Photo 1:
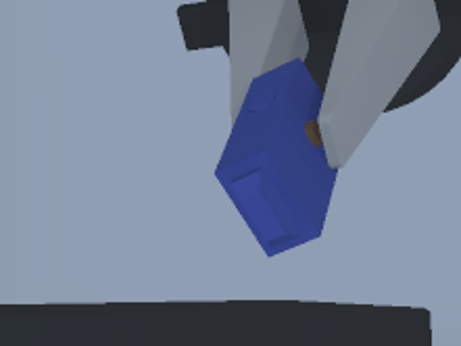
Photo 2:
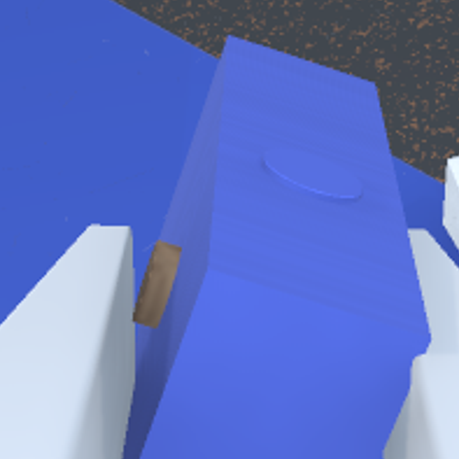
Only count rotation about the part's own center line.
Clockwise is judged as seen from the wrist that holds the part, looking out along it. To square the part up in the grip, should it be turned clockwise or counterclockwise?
counterclockwise

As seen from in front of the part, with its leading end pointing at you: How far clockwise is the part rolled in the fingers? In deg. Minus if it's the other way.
-18

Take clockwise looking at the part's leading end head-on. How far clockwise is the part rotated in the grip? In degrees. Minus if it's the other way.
-18
